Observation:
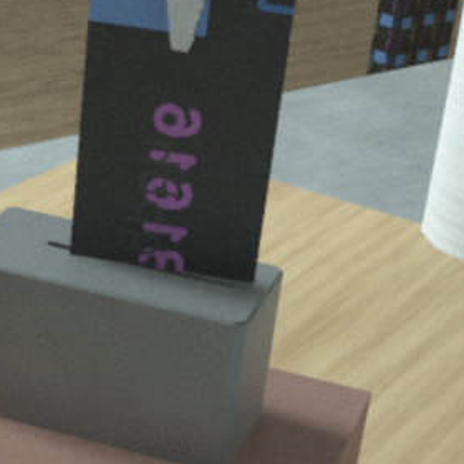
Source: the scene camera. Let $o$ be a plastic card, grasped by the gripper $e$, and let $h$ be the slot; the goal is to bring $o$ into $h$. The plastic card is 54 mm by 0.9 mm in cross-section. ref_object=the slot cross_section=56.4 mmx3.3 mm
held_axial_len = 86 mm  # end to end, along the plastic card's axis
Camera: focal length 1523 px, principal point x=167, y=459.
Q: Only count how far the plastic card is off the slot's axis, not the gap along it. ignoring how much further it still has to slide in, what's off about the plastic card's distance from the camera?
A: it's too close
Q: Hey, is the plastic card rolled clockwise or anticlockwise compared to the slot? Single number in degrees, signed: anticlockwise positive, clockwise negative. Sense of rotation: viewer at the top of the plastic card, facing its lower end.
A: 11
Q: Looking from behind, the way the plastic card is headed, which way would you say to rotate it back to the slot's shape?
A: Clockwise.
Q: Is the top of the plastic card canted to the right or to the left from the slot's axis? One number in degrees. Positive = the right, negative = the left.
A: 0
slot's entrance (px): x=139, y=263
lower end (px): x=161, y=268
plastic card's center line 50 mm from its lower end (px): x=180, y=98
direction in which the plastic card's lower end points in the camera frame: [-0.11, 0.86, 0.50]
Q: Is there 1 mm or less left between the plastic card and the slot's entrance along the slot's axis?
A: yes
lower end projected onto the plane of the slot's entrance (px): x=161, y=268
